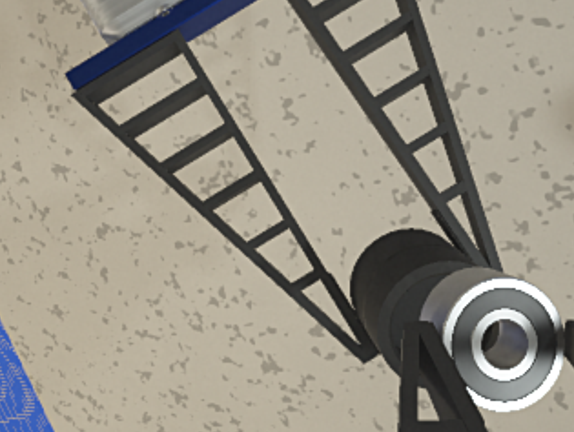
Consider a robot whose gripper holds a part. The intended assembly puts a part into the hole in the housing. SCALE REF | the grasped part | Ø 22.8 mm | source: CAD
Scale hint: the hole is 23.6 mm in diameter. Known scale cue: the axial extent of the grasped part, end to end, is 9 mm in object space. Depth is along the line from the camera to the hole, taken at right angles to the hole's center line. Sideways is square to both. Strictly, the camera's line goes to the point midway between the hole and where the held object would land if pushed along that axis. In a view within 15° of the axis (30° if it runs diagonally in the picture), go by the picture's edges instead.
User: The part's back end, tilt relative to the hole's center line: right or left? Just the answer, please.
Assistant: right
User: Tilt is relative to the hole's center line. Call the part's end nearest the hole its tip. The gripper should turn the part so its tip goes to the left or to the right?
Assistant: So the tip goes to the right.
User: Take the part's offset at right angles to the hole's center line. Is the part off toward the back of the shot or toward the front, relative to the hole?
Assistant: Toward the front
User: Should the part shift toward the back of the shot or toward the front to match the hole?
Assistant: Toward the back
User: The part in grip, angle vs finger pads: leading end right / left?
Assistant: left
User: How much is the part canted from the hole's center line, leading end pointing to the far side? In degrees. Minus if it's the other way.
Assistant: +5.4
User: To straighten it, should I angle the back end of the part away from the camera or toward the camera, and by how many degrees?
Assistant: Away from the camera, 5.4 degrees
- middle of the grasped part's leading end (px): (477, 329)
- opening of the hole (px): (444, 326)
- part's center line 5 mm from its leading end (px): (493, 338)
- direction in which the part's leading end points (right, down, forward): [-0.12, 0.06, 0.99]
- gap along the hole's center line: 24 mm
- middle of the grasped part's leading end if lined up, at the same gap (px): (498, 387)
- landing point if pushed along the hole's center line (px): (426, 277)
